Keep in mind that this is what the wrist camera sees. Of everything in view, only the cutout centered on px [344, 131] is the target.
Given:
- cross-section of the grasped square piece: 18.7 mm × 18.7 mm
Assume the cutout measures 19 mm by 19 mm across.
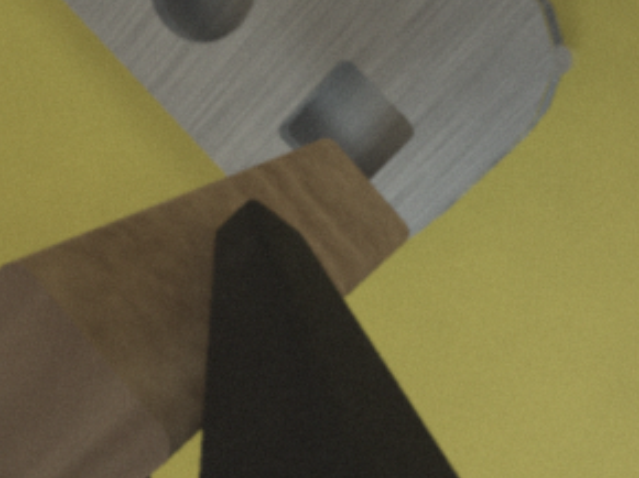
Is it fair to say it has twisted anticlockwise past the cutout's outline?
No
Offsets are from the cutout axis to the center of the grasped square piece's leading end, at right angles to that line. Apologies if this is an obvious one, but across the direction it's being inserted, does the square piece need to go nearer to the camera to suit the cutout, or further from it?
further
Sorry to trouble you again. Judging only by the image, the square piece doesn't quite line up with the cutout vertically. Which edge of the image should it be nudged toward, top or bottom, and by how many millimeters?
Top, 13 mm
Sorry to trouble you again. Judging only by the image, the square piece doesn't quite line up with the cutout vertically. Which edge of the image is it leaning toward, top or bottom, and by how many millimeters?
Bottom, 13 mm
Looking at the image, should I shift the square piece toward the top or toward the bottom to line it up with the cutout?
Shift it toward the top of the image.
